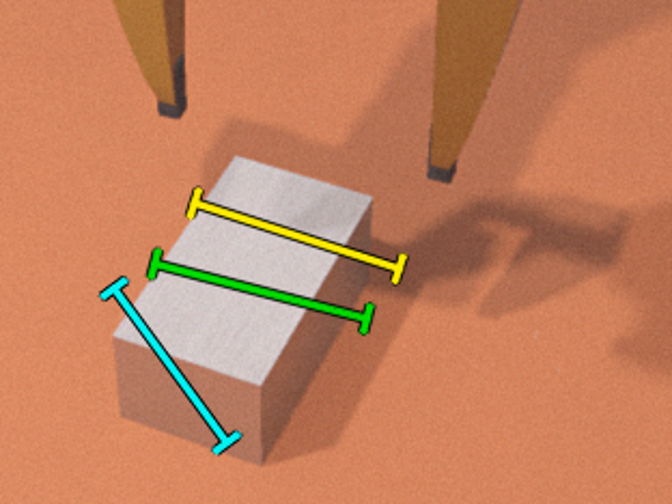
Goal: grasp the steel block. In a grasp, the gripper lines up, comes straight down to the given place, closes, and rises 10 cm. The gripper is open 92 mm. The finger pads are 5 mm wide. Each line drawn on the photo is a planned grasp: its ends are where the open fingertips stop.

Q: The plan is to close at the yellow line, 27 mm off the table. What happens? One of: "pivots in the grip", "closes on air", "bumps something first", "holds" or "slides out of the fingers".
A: pivots in the grip
